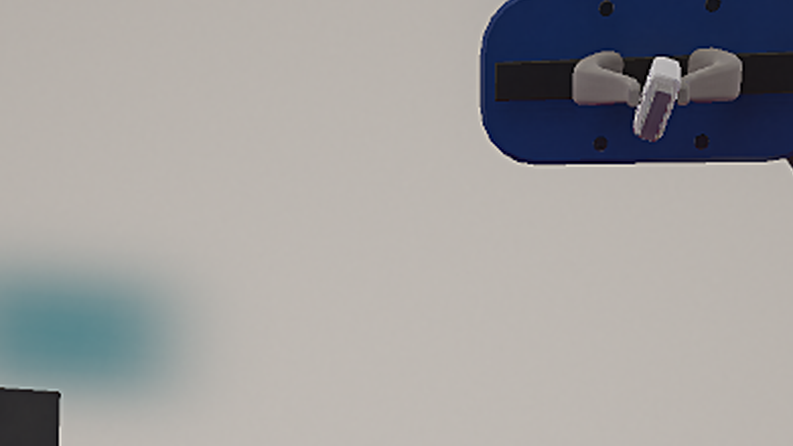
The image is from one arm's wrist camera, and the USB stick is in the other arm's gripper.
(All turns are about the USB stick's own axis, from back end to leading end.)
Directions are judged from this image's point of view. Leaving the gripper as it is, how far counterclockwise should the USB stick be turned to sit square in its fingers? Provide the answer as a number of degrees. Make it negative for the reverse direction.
17.8

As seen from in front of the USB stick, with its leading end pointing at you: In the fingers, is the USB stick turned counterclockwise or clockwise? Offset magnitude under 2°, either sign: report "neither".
Clockwise

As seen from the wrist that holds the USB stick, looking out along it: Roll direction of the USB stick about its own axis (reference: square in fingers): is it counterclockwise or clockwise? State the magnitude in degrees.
Counterclockwise, 17.8°

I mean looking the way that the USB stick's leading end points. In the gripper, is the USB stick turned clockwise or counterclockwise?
Counterclockwise
